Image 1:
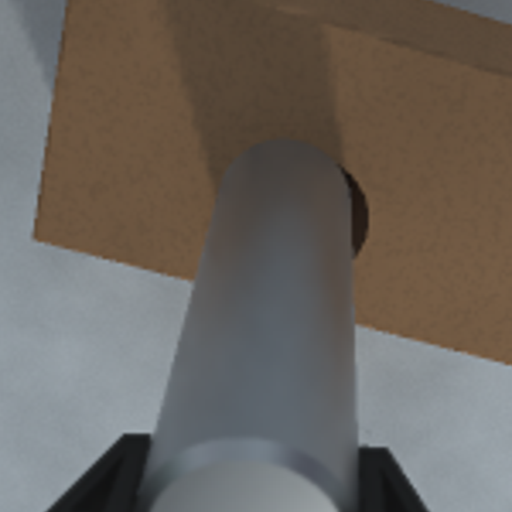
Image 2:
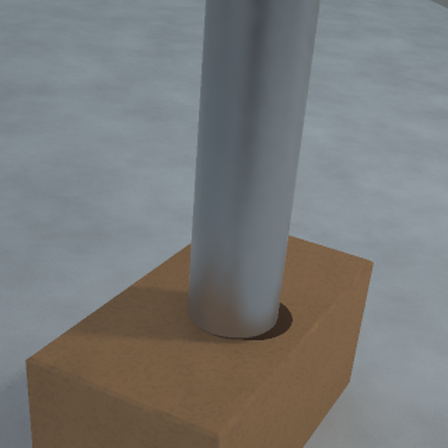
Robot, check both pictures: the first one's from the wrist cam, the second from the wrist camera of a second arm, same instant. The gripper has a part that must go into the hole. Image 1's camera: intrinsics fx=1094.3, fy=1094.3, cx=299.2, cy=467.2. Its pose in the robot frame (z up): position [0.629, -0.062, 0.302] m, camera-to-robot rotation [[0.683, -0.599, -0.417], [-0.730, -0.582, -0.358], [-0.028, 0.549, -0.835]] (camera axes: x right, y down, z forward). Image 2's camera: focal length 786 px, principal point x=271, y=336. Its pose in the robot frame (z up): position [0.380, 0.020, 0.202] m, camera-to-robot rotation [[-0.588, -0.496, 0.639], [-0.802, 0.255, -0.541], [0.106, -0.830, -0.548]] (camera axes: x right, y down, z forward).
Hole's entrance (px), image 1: x=302, y=220
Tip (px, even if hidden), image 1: x=284, y=202
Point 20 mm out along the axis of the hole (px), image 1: x=299, y=254
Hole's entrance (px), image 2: x=247, y=315
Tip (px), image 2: x=232, y=317
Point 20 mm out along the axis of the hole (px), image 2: x=253, y=263
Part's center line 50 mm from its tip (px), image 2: x=245, y=177
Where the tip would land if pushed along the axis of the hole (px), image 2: x=232, y=318
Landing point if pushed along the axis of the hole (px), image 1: x=284, y=201
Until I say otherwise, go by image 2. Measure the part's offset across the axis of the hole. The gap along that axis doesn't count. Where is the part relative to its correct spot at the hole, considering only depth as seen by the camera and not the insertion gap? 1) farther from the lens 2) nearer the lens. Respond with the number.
2
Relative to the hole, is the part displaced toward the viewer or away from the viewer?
Toward the viewer
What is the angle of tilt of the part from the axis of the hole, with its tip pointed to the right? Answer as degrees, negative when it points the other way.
0
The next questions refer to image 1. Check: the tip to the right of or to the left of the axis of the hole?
Left
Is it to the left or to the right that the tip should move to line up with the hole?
Right
